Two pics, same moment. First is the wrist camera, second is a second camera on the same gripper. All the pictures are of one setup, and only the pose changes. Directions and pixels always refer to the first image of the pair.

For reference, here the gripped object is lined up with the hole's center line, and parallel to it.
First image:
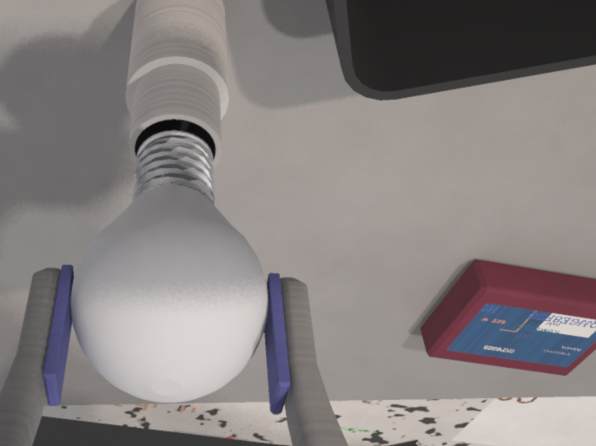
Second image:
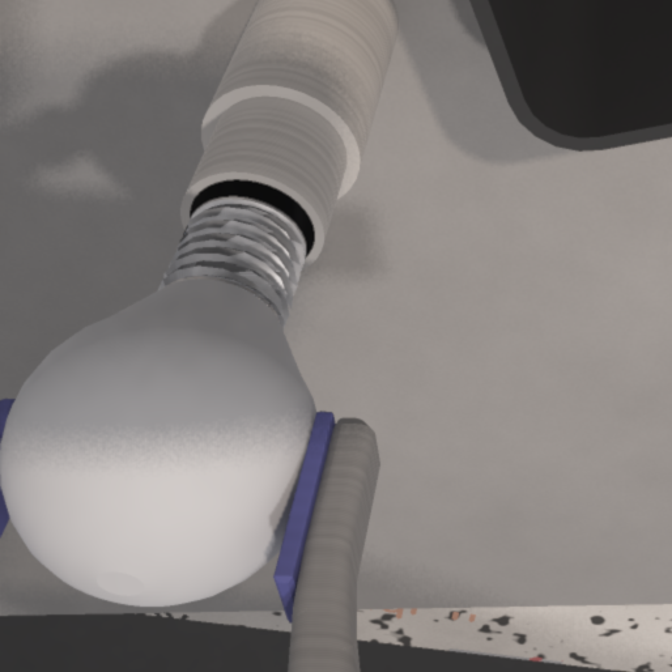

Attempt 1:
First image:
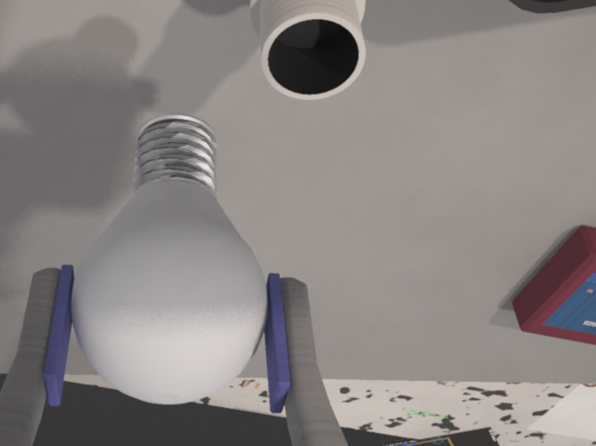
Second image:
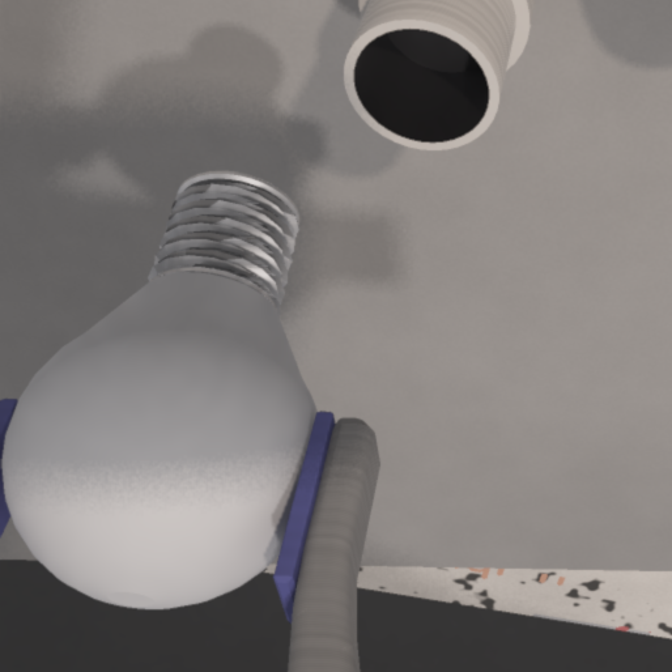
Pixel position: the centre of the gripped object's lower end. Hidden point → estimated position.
[176, 137]

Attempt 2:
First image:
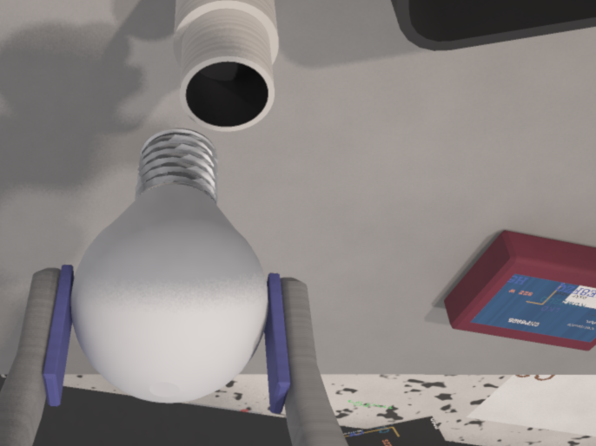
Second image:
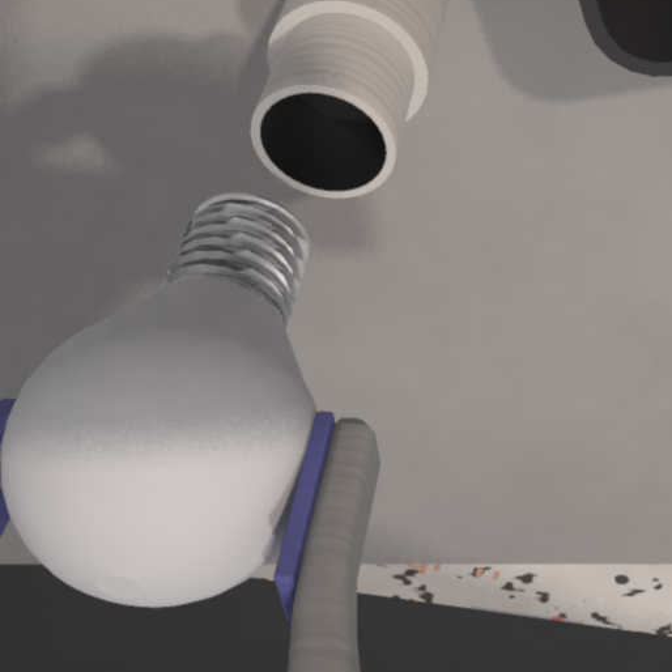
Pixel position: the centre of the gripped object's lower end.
[179, 154]

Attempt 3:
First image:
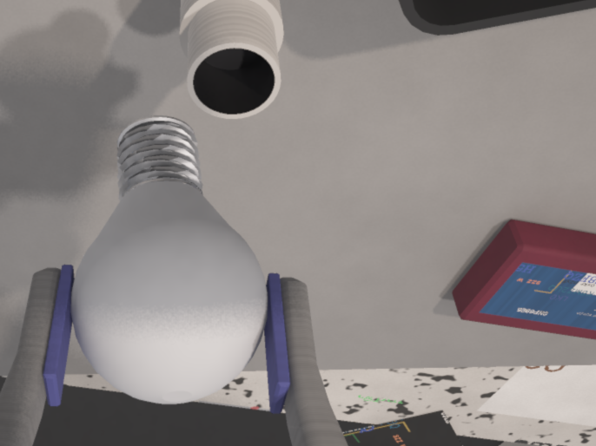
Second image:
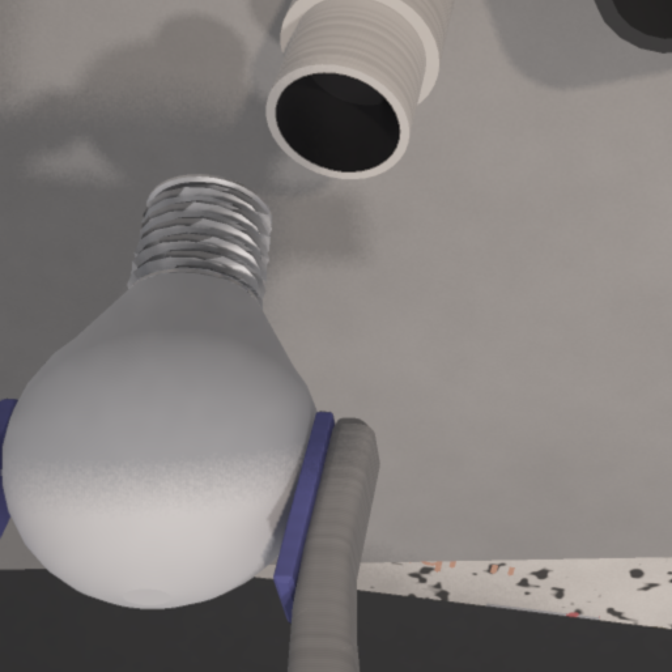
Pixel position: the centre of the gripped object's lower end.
[156, 140]

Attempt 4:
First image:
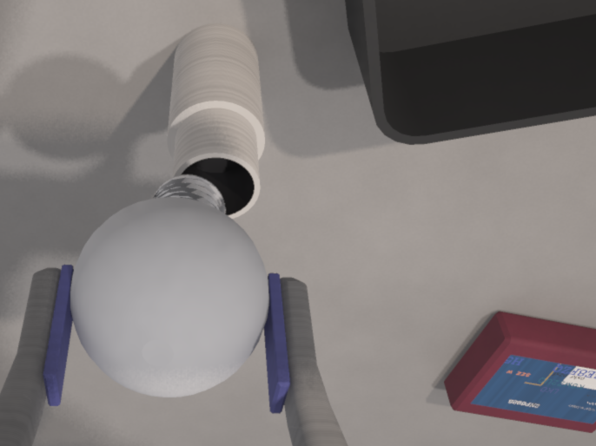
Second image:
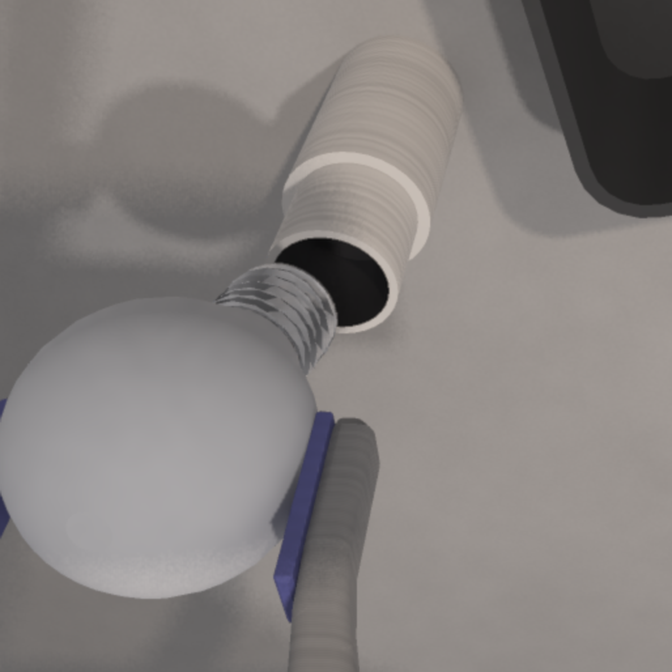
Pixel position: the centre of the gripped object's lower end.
[188, 207]

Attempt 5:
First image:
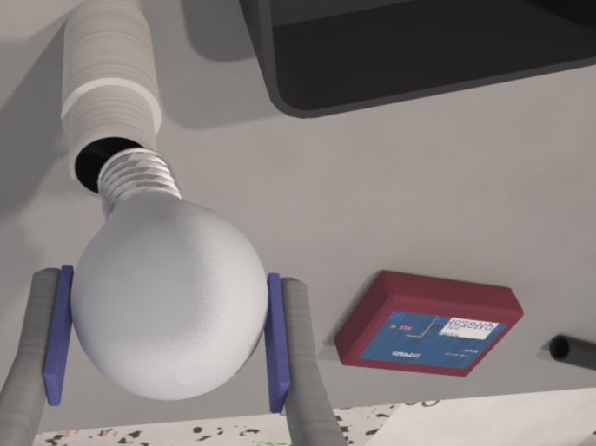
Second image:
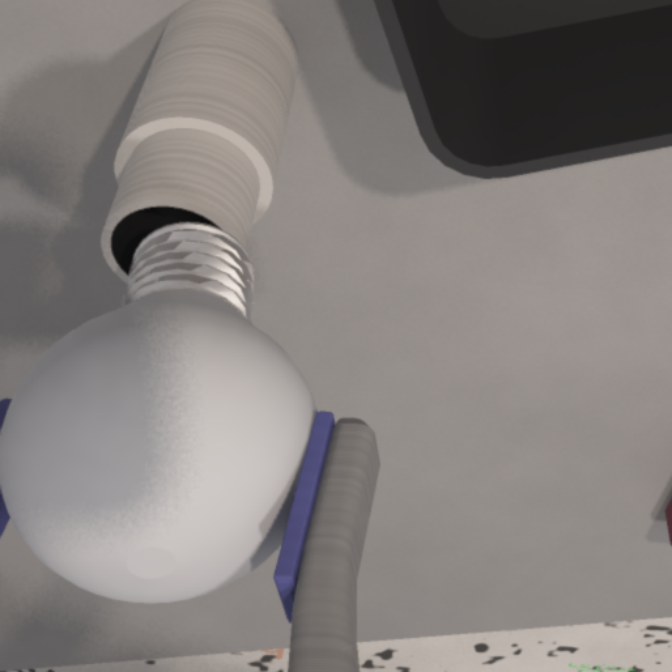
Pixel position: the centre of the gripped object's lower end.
[135, 178]
